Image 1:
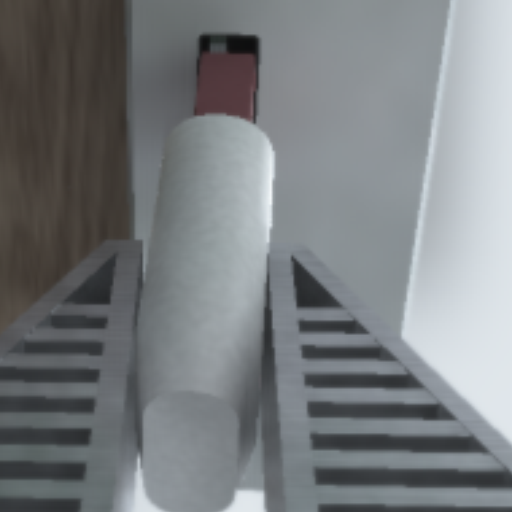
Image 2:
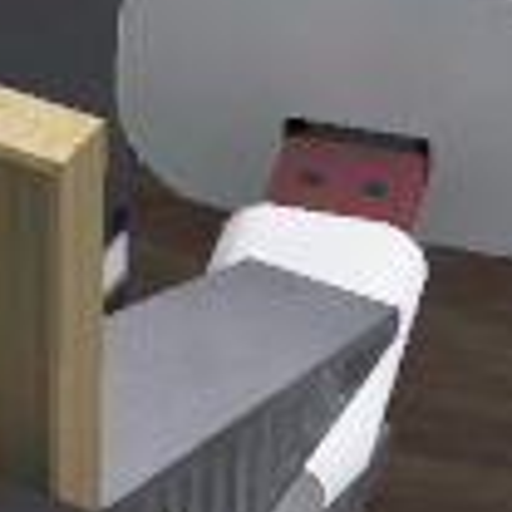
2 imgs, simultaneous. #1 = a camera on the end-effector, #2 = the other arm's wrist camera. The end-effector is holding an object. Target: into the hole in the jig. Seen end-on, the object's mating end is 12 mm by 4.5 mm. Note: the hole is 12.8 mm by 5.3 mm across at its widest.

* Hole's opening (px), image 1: [227, 97]
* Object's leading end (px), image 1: [226, 111]
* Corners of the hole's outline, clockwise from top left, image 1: [197, 33], [260, 34], [254, 158], [195, 156]
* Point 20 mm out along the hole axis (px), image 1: [223, 247]
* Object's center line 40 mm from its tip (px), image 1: [190, 454]
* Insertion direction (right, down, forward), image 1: [0.03, -0.69, 0.72]
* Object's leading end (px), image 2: [356, 164]
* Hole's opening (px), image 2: [356, 153]
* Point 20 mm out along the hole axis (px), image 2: [305, 292]
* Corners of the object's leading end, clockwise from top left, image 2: [287, 132], [427, 154], [424, 196], [285, 174]
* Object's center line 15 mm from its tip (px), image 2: [317, 275]
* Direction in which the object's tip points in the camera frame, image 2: [0.17, -0.59, 0.79]
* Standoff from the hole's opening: 1.6 mm
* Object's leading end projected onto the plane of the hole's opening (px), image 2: [359, 153]
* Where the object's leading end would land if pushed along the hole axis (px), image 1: [227, 100]
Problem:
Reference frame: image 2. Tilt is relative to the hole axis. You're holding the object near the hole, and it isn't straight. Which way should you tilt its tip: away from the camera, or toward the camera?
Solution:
away
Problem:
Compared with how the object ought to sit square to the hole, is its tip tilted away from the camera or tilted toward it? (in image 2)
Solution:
Toward it
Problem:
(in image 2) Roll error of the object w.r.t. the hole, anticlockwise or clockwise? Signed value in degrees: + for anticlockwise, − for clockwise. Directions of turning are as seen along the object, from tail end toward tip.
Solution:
0
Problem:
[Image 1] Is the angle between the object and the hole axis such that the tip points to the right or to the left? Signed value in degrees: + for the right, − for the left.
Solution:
3
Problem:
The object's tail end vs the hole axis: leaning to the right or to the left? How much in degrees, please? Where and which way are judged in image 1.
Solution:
Left, 3°
